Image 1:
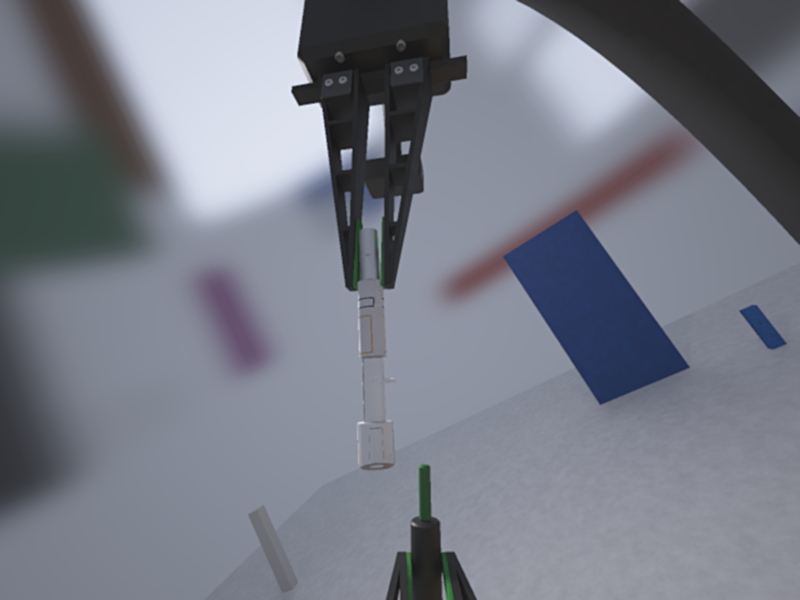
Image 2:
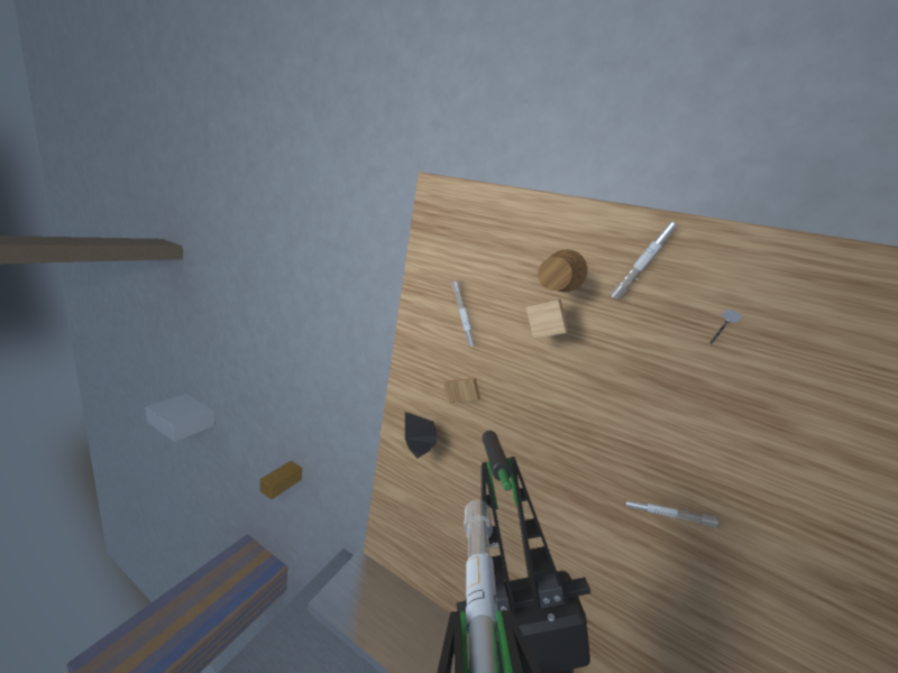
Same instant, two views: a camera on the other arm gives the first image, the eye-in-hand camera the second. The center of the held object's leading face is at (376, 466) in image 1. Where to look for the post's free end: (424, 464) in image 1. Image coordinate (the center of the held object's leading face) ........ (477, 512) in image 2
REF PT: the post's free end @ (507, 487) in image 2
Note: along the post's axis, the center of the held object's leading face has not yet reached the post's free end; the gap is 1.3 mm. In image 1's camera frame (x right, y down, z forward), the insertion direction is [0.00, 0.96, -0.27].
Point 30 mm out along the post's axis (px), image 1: (422, 391)
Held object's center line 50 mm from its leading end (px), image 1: (372, 341)
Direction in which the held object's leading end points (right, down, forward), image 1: [0.06, 0.96, -0.29]
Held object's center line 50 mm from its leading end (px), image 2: (480, 573)
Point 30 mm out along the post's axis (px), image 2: (518, 515)
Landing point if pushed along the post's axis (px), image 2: (477, 510)
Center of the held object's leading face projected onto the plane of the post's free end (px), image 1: (376, 470)
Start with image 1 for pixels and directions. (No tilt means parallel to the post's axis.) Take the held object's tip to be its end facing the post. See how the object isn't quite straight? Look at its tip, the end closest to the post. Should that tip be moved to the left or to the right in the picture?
Left
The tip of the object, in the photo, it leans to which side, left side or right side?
right
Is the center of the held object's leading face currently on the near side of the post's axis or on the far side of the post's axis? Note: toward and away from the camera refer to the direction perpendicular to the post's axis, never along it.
Near side
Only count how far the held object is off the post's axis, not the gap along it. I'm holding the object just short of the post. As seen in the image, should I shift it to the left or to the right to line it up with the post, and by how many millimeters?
To the right, 19.4 mm
